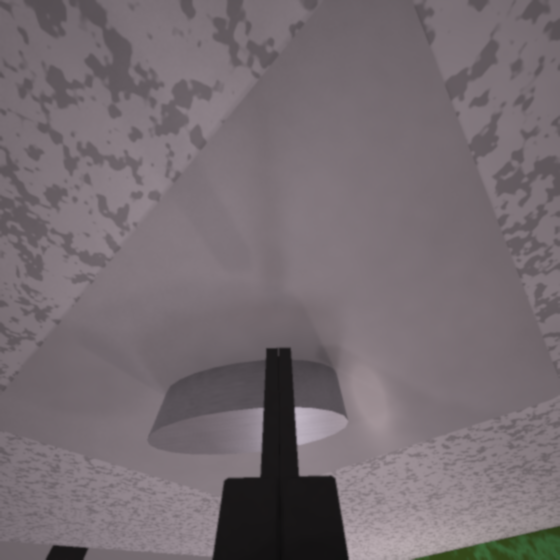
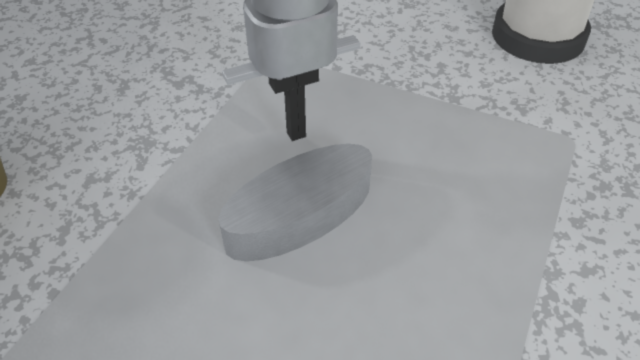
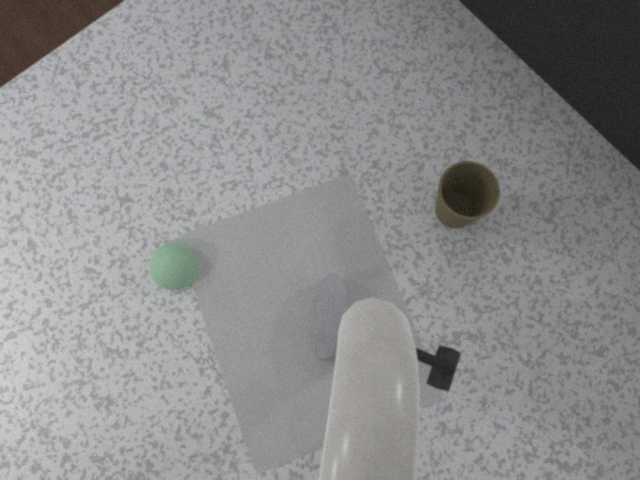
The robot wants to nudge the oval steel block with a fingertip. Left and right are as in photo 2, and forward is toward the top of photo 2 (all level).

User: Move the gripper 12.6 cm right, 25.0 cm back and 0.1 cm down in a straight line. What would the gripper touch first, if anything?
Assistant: The oval steel block
